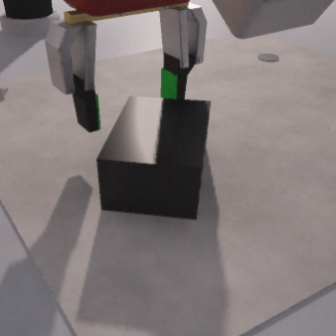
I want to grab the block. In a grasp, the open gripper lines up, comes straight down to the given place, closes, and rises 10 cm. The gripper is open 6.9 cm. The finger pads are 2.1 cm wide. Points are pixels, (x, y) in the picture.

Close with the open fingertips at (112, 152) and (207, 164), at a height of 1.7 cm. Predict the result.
It's held firmly, and lifts cleanly.
